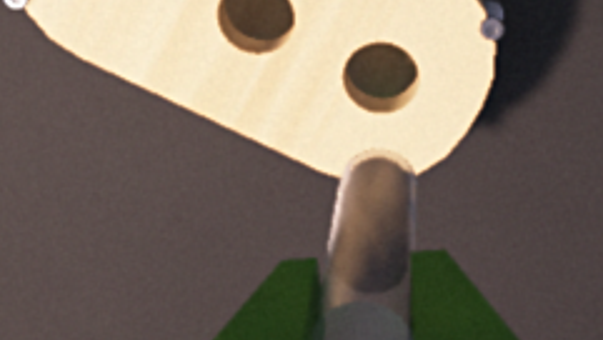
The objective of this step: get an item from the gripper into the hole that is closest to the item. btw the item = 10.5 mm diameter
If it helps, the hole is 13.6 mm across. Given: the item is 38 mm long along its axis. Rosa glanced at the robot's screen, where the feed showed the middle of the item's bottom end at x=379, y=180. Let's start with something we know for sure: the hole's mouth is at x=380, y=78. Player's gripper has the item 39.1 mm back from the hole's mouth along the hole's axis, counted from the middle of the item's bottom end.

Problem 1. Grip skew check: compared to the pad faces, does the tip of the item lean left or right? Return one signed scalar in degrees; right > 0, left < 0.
2.2
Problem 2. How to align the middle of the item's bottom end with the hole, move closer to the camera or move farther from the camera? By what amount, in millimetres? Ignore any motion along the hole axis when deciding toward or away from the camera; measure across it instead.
0 mm
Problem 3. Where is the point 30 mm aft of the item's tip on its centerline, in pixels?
x=366, y=303
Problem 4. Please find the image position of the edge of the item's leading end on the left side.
x=345, y=176
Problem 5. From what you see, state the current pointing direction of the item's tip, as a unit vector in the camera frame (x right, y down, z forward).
[0.05, -0.38, 0.93]
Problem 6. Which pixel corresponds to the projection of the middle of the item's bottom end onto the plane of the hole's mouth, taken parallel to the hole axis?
x=389, y=78
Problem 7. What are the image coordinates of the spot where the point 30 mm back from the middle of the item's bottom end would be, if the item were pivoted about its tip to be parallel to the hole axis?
x=366, y=302
